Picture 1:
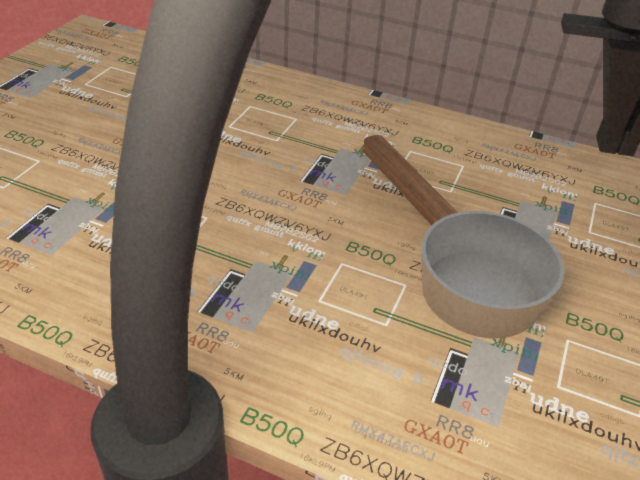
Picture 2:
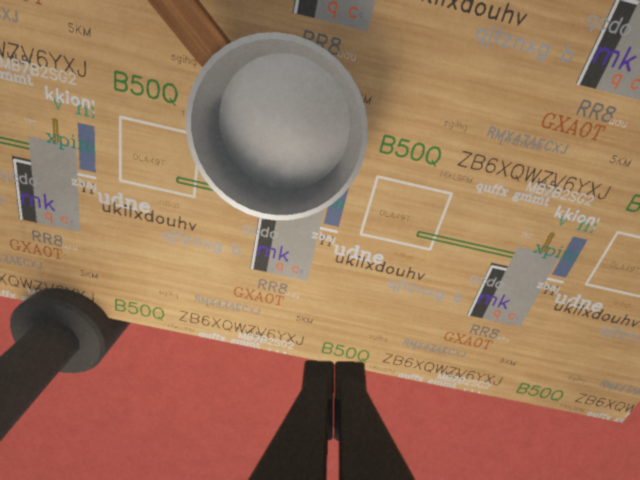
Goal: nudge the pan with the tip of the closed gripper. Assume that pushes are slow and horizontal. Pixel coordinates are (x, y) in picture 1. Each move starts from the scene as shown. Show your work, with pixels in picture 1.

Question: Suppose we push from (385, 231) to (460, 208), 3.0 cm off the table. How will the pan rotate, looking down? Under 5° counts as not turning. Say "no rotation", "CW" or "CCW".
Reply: Center of mass: (475, 268)
Looking along the push, its line passes 6.3 cm left of the center of mass.
Pushing on the left turns it clockwise.
Answer: CW

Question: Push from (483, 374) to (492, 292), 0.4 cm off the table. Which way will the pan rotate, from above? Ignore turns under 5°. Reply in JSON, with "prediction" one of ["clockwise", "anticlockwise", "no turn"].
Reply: Center of mass: (475, 268)
Looking along the push, its line passes 1.8 cm right of the center of mass.
Pushing on the right turns it counterclockwise.
Answer: {"prediction": "anticlockwise"}

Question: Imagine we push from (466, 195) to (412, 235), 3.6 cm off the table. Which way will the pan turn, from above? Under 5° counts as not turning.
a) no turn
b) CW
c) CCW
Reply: Center of mass: (475, 268)
Looking along the push, its line passes 5.5 cm right of the center of mass.
Pushing on the right turns it counterclockwise.
Answer: c
